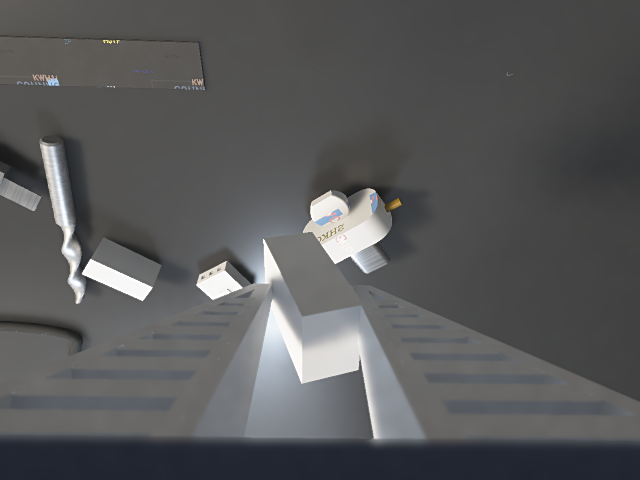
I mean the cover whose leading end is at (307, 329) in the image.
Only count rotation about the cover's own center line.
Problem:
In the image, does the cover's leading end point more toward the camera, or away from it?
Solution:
away
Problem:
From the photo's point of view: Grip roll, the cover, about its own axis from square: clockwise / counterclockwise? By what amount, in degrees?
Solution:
counterclockwise, 18.7°
